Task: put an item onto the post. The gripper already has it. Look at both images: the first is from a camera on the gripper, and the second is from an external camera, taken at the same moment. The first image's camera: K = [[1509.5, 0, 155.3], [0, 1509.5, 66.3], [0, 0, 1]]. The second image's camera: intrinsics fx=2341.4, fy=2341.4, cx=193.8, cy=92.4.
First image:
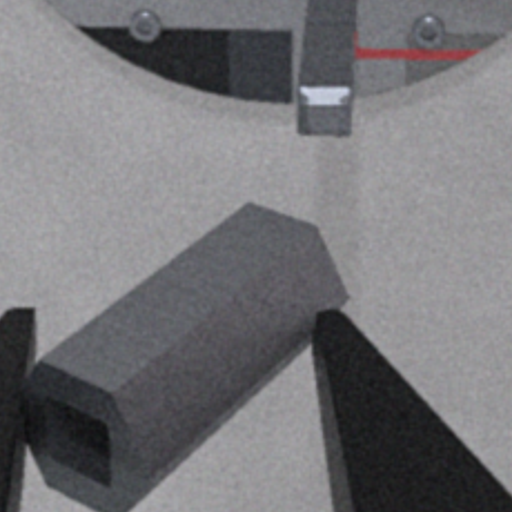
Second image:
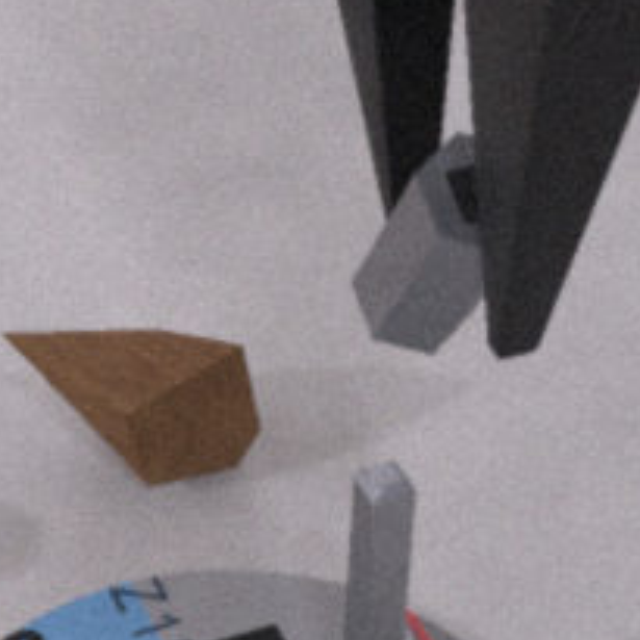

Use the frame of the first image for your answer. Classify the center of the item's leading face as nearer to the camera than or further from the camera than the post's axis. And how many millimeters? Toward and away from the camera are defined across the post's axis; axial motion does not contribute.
0 mm
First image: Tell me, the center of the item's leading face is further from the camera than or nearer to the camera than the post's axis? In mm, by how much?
0 mm
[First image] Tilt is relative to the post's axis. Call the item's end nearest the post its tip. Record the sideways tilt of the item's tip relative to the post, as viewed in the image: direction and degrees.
Right, 29°
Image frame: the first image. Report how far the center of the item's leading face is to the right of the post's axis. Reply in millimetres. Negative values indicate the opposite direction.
-3
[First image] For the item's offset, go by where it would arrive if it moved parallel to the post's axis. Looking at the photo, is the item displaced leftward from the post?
Yes
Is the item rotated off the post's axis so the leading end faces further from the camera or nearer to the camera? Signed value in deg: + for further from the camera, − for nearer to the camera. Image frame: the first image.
-1
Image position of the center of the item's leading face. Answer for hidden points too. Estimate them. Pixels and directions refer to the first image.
[282, 270]
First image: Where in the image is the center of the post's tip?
[323, 117]
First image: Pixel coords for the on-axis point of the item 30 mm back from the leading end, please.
[87, 433]
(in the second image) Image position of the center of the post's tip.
[385, 475]
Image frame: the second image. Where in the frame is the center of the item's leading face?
[410, 299]
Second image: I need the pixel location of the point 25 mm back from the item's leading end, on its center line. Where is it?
[466, 215]
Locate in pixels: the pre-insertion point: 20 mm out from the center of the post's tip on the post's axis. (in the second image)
[394, 359]
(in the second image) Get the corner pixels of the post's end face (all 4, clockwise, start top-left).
[359, 467], [394, 457], [412, 482], [376, 493]
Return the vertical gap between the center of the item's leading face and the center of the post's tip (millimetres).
32 mm
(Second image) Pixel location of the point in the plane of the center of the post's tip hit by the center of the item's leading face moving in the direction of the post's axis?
[395, 489]
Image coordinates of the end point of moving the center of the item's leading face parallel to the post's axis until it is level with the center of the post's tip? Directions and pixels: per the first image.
[299, 117]
